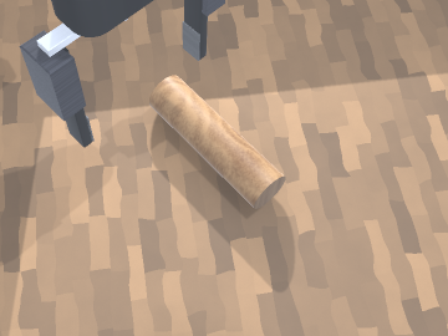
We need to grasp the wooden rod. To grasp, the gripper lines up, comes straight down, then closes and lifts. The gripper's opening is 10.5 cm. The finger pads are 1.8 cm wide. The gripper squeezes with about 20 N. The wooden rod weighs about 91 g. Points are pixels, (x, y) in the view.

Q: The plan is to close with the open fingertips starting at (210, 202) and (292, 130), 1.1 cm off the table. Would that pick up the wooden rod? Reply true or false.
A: true
